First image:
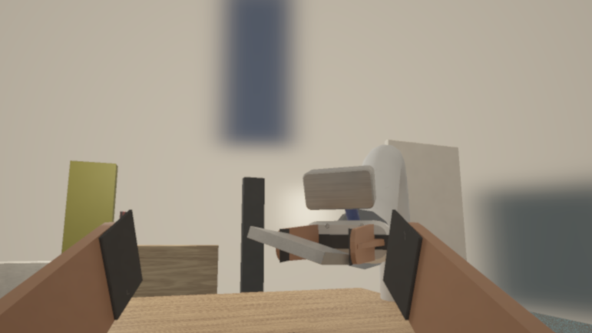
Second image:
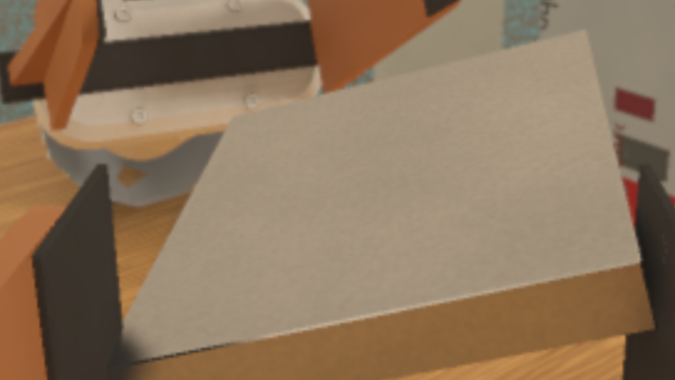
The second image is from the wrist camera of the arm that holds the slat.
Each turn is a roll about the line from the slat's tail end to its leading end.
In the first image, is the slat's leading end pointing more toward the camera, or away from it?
toward

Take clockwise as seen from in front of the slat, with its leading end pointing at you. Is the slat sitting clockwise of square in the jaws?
yes

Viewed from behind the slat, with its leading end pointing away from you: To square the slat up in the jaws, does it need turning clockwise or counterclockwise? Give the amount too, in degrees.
17° clockwise
